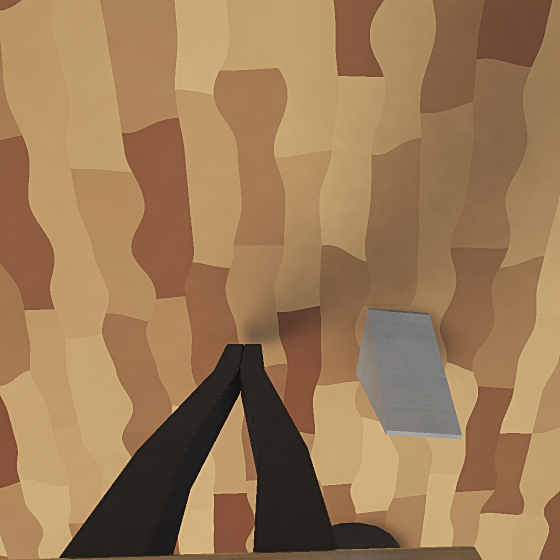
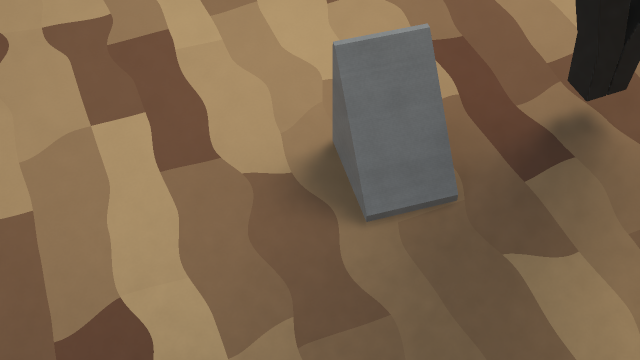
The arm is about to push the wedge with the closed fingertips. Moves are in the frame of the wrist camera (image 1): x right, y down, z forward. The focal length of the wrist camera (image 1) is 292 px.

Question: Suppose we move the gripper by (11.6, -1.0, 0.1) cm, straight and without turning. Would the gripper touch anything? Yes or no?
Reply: Yes

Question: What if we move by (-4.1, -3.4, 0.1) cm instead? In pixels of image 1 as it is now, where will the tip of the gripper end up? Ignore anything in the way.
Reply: (156, 281)

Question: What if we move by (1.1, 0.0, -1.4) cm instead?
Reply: (265, 363)

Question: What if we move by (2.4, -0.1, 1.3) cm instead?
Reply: (294, 347)
